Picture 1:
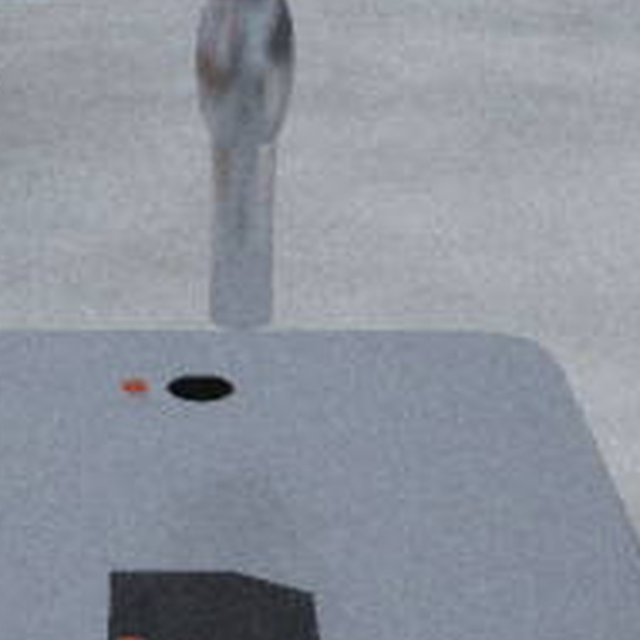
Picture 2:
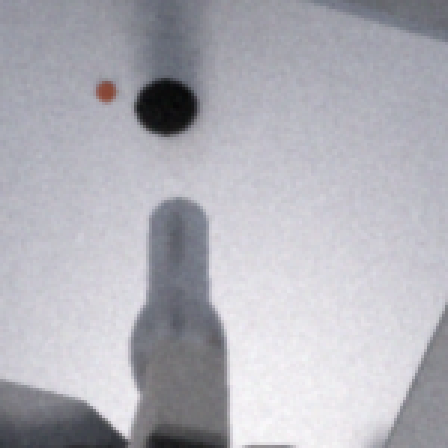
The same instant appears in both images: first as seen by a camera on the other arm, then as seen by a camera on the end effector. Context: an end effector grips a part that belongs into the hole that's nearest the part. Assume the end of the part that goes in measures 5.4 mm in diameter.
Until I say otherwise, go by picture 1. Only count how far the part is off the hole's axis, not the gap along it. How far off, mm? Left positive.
-3.4 mm
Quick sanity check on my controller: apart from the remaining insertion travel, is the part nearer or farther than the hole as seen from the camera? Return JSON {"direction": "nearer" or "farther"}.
{"direction": "nearer"}
